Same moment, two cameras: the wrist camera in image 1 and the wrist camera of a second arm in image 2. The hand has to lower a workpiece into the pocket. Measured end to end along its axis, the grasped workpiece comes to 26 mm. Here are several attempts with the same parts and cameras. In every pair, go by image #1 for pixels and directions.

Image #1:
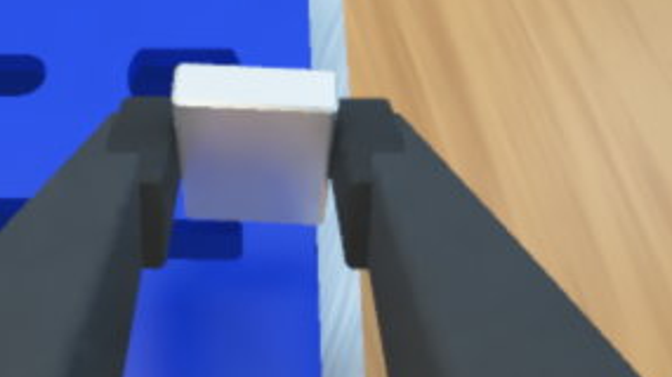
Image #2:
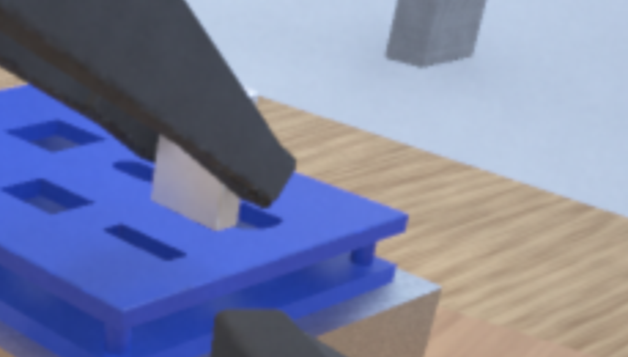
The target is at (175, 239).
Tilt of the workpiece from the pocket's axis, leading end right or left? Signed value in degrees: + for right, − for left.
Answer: 0

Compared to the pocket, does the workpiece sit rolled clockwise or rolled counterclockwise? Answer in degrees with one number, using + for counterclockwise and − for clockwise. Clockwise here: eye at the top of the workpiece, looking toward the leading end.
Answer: -3

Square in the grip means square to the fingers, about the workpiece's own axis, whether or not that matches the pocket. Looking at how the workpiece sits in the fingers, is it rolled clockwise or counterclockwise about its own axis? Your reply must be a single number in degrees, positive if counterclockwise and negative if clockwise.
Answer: -3

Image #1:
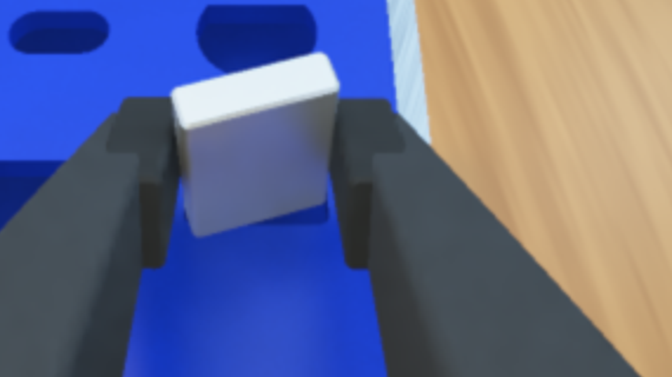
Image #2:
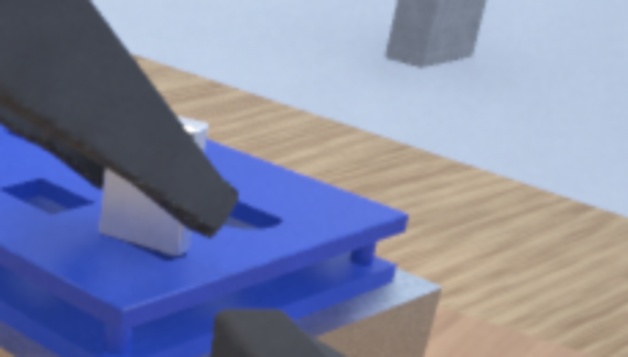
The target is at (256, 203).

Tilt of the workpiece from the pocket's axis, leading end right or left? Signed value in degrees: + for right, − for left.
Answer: 0

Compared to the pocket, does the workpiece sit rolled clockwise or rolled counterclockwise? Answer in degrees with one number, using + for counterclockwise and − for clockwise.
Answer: +17

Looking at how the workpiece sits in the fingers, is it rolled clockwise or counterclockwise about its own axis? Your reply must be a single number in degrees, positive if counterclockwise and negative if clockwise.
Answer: +17
